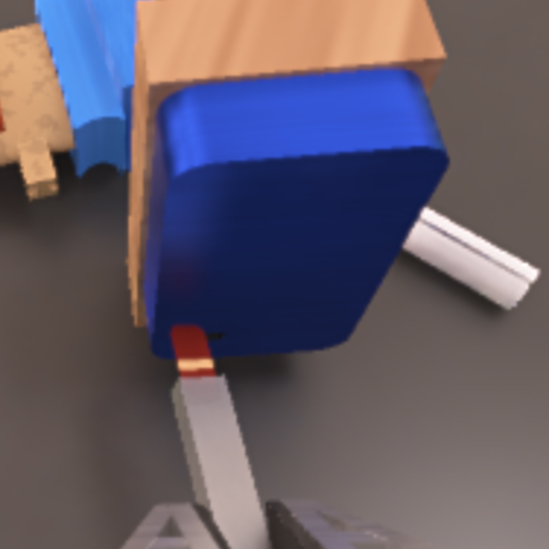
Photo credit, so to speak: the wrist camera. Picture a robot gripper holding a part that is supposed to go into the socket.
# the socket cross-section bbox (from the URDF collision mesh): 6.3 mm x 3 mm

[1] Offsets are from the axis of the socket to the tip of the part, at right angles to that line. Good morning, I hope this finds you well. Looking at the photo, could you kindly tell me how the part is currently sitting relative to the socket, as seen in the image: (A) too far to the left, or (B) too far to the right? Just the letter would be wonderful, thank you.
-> A
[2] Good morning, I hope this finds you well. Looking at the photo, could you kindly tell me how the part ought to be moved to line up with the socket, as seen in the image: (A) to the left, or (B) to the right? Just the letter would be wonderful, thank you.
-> B
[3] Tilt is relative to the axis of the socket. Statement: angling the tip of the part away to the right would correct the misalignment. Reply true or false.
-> true
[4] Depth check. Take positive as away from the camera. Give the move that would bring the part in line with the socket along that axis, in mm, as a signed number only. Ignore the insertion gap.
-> +12
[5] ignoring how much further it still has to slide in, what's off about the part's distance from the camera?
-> it's too close
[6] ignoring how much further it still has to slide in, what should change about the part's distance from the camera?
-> make it farther
